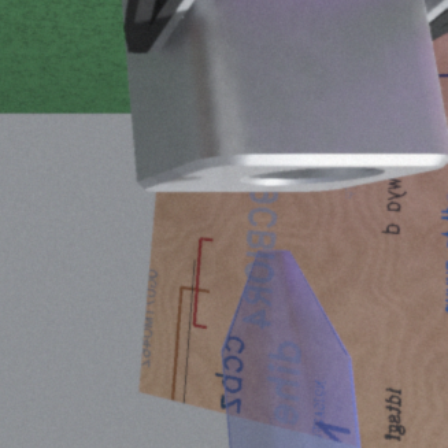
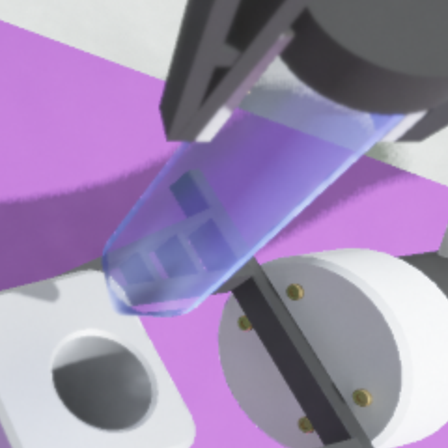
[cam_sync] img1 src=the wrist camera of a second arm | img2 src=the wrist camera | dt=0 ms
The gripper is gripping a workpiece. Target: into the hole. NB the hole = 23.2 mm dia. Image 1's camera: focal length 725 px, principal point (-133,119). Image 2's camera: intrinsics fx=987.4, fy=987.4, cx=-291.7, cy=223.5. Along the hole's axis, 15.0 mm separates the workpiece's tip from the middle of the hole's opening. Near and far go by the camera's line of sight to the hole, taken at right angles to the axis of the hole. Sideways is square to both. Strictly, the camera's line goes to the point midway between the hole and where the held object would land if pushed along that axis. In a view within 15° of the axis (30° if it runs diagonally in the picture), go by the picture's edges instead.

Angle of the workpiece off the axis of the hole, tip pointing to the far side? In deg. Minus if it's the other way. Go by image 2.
+5

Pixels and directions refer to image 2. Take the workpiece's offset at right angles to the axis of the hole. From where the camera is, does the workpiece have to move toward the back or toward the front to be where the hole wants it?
front

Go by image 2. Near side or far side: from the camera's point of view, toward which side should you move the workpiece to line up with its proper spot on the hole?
Near side
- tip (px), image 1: (273,250)
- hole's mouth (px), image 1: (309,176)
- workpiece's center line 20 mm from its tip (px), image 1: (283,357)
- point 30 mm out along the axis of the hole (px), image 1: (330,330)
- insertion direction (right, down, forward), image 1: [0.00, -0.98, 0.22]
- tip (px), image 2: (122,304)
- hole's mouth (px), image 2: (103,379)
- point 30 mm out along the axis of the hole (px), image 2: (162,326)
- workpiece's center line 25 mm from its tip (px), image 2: (166,256)
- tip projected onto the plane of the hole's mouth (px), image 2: (95,332)
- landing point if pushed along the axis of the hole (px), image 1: (264,173)

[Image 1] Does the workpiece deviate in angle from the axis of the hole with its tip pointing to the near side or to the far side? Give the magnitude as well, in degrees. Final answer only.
near side, 5 deg

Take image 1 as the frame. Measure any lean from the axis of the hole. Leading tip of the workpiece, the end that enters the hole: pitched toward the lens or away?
Toward the lens
